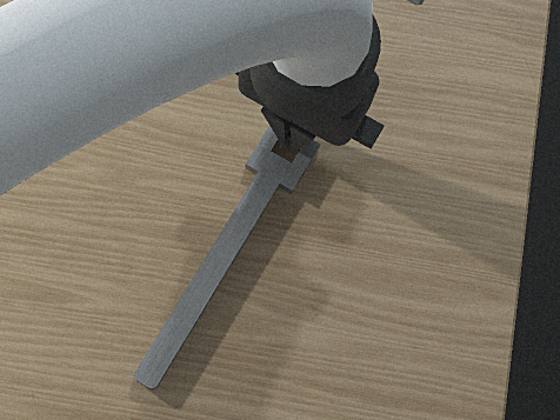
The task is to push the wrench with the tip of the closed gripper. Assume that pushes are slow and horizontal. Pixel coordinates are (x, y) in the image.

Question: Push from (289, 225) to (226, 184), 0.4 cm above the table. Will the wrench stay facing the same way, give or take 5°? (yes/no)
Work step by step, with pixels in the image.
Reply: In the image, it goes mostly left.
The center of mass is at (229, 243).
The push's line passes above the center of mass.
Pushing left, above the center of mass, turns it counterclockwise.
Answer: no
